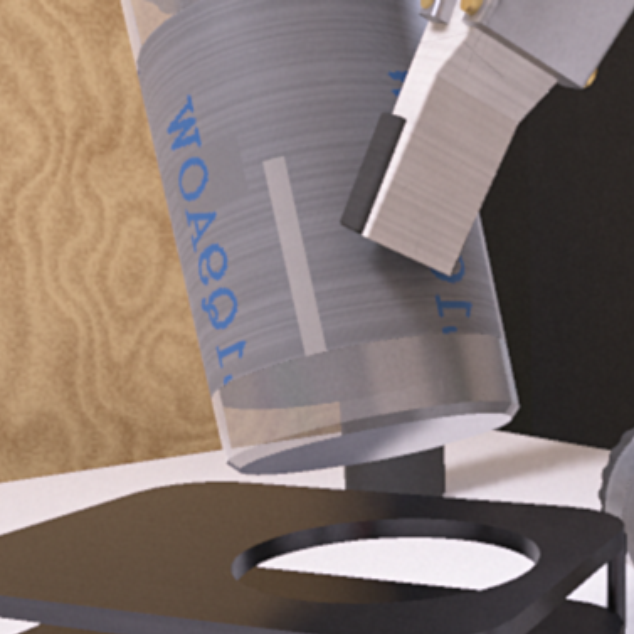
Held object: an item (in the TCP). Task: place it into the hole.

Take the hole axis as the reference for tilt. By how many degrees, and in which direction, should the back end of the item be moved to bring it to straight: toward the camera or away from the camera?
17°, toward the camera
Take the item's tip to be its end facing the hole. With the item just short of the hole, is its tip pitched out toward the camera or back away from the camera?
Out toward the camera
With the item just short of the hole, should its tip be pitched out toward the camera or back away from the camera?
Back away from the camera
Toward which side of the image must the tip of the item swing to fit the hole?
Left
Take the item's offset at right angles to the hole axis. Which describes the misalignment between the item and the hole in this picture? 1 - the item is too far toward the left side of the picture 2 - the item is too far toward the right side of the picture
1
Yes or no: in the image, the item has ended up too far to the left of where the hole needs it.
Yes
